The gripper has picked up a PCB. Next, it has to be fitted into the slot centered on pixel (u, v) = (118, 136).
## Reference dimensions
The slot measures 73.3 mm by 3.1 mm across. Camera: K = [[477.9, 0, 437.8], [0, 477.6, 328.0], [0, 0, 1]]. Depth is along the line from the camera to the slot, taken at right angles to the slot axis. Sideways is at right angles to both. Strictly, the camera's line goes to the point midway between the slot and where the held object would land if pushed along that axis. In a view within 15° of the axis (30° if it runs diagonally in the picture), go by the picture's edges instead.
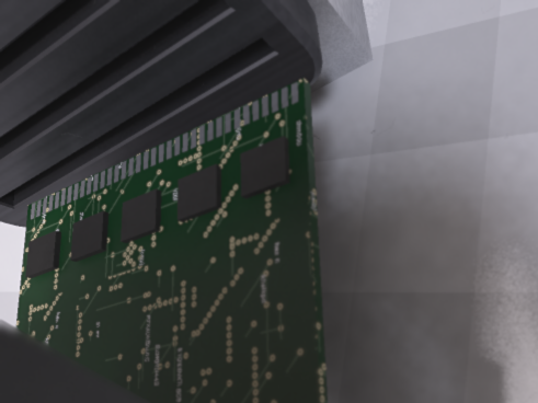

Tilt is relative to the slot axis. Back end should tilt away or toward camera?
toward

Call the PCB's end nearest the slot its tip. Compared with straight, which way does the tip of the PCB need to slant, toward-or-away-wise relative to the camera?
Away from the camera

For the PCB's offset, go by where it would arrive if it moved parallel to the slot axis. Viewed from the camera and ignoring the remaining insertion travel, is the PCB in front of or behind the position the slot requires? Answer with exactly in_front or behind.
in_front

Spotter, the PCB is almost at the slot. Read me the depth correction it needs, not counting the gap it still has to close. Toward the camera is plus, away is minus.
-3.6 mm

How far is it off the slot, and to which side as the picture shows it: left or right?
5.0 mm to the right

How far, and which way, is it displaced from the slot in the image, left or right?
5.0 mm right

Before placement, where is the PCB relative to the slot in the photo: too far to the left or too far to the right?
It's too far to the right.

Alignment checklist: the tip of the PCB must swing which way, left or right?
left

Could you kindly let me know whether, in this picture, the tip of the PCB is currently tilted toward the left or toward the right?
The tip is tilted toward the right.

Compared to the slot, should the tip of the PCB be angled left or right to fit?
Left.
